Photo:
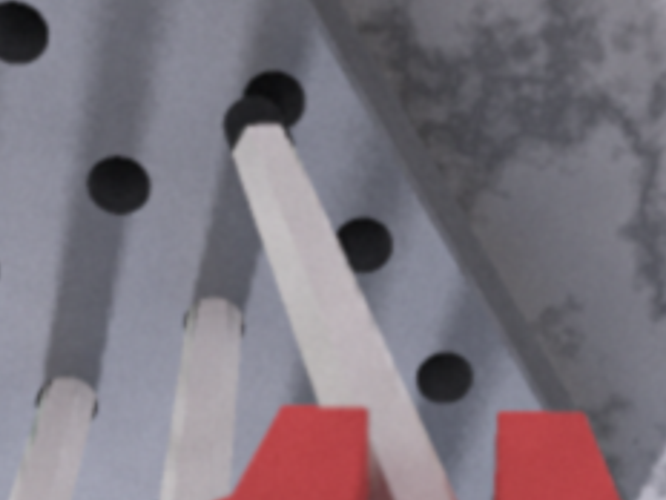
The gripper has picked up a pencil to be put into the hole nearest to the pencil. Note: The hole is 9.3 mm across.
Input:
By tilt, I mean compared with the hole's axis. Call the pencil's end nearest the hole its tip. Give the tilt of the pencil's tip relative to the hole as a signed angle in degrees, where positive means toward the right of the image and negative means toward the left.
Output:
-8°
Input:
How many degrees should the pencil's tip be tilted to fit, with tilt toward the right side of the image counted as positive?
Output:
8°
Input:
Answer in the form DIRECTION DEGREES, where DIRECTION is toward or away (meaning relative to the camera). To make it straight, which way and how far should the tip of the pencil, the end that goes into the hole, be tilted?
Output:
toward 2
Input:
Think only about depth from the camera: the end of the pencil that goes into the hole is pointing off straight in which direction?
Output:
Away from the camera
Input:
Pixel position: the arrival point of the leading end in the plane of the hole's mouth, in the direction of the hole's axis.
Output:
(254, 102)
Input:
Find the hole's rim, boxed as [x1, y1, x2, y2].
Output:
[242, 70, 305, 131]
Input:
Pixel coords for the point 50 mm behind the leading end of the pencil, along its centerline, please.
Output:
(303, 248)
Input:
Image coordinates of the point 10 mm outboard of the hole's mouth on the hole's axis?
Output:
(273, 121)
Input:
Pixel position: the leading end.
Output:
(252, 122)
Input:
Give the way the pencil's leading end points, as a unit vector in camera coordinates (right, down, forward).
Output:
[-0.27, -0.37, 0.89]
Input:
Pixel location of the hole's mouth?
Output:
(274, 101)
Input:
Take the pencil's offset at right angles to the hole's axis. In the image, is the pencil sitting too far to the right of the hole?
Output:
No
